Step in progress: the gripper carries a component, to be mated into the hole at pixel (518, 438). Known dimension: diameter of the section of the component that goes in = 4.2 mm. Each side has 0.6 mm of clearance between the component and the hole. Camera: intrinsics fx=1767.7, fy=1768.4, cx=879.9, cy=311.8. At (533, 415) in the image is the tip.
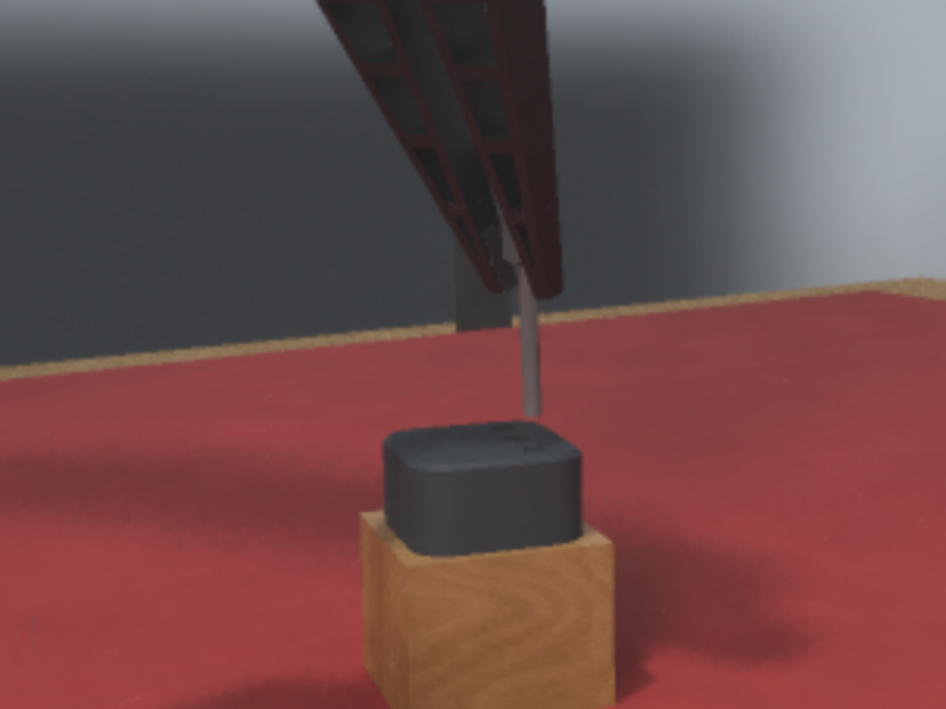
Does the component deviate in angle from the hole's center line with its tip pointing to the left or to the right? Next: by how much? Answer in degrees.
Right, 1°

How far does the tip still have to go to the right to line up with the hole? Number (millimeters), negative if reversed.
-4

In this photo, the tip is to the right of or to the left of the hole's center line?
Right

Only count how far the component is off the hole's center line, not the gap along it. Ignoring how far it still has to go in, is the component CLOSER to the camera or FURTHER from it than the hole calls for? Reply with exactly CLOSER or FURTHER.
CLOSER

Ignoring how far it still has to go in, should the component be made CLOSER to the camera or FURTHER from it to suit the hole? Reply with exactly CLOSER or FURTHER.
FURTHER

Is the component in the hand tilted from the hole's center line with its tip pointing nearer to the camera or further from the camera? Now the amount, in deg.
Hard to tell from this view: somewhere between 8° nearer and 20° further. I'd look again from closer, or from another side.
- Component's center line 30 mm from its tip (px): (527, 288)
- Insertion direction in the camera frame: [-0.01, 0.99, 0.14]
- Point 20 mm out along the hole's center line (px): (516, 355)
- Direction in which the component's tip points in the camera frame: [0.00, 0.98, 0.18]
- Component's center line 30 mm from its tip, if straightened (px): (530, 287)
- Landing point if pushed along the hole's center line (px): (533, 448)
